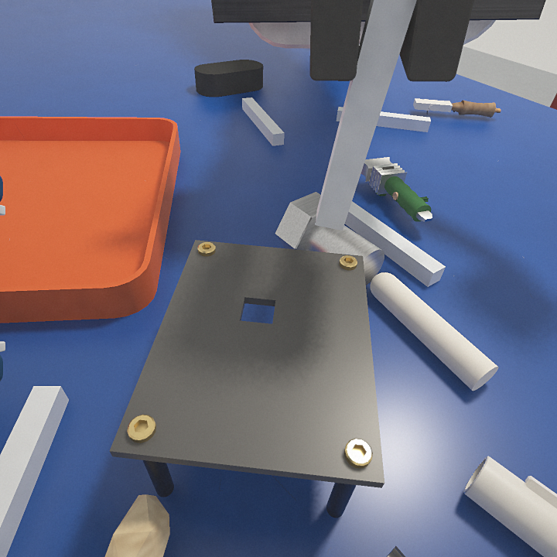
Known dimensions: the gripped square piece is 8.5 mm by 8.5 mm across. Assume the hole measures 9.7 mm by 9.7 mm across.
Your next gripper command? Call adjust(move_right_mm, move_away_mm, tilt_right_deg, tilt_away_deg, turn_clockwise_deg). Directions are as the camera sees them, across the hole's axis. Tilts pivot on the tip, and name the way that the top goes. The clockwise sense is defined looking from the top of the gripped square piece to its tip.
adjust(-19.1, -24.4, -6, 0, -2)
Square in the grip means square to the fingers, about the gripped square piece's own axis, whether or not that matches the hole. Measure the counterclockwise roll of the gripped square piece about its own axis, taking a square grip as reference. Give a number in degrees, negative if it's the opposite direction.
0.0
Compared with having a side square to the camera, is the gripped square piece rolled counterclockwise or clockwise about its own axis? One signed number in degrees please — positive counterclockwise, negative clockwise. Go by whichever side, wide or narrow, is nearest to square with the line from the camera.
6.7
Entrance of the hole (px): (258, 310)
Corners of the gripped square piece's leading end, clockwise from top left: (316, 210), (342, 215), (342, 230), (315, 225)
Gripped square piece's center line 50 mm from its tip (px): (380, 41)
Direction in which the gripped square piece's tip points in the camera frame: [-0.15, 0.72, 0.68]
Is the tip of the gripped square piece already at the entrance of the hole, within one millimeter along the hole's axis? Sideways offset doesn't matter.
No
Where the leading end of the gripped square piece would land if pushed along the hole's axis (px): (322, 263)
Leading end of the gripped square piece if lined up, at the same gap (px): (258, 264)
